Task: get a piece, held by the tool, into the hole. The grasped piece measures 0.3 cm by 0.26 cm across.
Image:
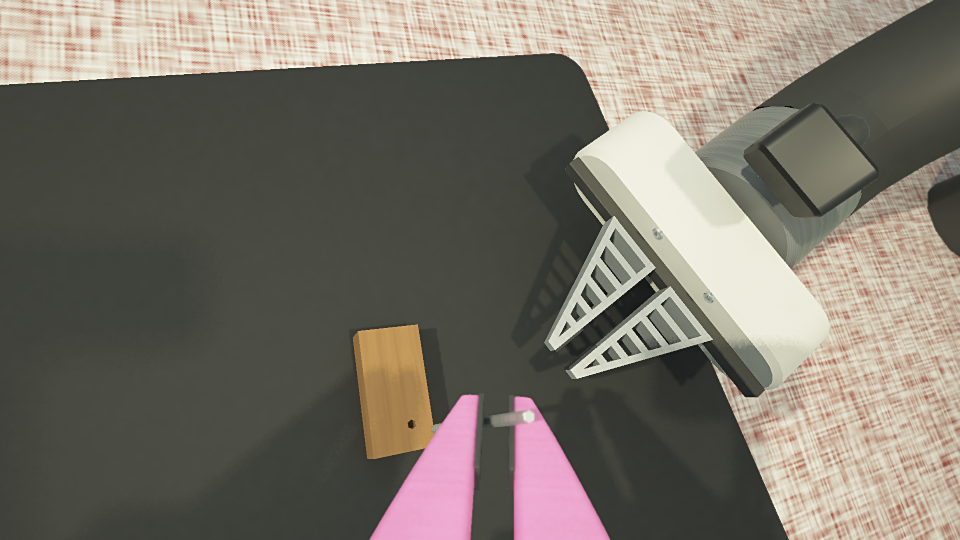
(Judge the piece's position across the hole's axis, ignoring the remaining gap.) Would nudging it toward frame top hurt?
No
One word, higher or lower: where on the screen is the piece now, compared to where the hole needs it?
lower
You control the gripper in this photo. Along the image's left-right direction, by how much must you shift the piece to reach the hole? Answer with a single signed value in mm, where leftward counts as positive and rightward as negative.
+0.7 mm
